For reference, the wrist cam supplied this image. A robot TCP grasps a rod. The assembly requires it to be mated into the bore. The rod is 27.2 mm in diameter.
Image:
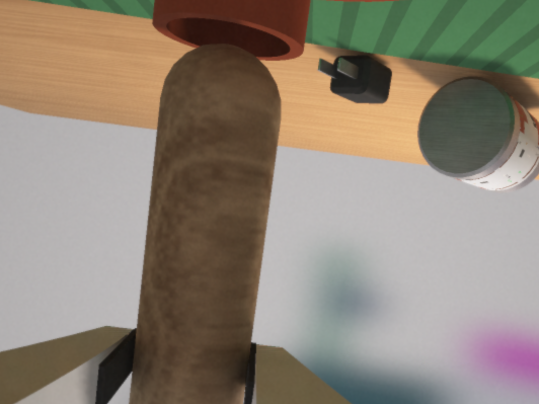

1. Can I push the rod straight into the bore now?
Yes. It's lined up and straight, so guide it straight in.
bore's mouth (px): (229,39)
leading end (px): (229,47)
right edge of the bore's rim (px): (289,51)
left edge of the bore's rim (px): (166,27)
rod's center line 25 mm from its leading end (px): (215,160)
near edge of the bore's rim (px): (231,22)
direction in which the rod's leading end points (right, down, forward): [0.14, -0.98, -0.15]
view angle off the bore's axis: 77 deg
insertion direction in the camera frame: [0.14, -0.98, -0.15]
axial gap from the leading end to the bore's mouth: 1.7 mm
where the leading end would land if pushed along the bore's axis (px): (229,39)
